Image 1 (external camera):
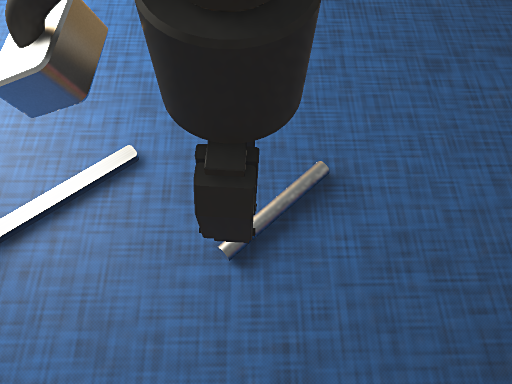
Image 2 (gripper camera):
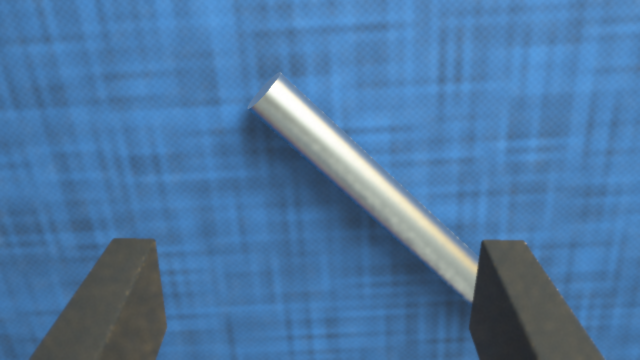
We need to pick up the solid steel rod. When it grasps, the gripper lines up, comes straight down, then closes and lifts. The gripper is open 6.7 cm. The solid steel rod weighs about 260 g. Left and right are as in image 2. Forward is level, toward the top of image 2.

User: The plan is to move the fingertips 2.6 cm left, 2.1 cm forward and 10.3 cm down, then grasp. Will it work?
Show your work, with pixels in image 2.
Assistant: Open fingertips: [152, 65] and [340, 65]
Their height above the table: 0.5 cm
Way in: clear.
The fingers overlap it by 1.3 cm from their tips.
They only catch its edge, so the first finger pushes it aside.
Answer: No.
